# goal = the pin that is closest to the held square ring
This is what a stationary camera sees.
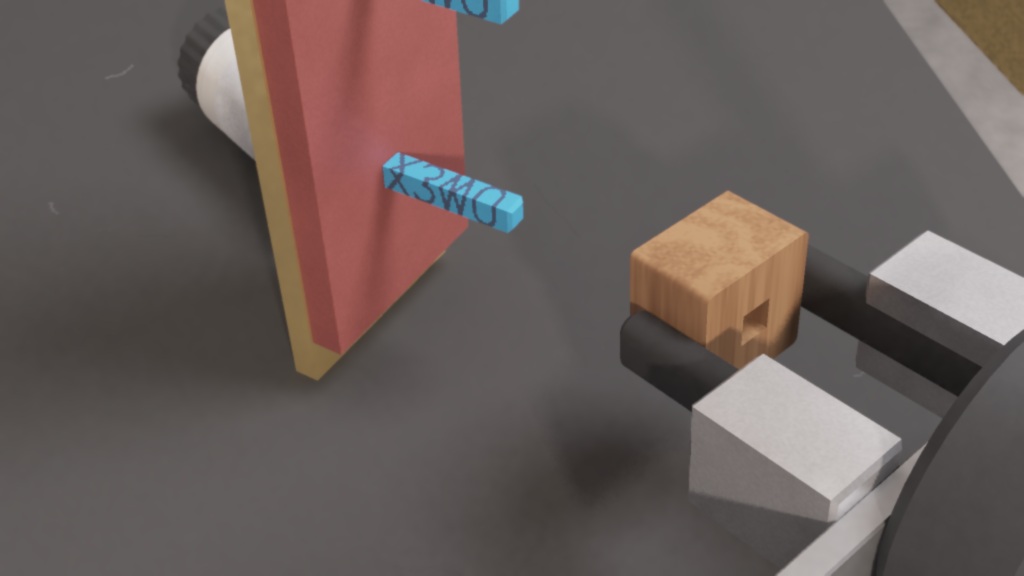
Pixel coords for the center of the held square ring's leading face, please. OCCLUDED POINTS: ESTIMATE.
x=679, y=276

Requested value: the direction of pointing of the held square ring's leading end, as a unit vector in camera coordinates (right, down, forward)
[-0.67, -0.45, 0.60]

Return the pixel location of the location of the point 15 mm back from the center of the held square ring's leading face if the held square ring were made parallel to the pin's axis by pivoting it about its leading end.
x=745, y=300

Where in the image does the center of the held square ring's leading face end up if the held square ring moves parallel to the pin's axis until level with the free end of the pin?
x=517, y=217

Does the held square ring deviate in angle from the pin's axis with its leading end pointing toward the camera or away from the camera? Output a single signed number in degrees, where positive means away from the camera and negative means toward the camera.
15

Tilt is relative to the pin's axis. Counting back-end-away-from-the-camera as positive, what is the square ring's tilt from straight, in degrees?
-15 degrees

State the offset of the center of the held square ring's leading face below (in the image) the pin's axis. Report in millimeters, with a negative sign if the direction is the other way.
0.3
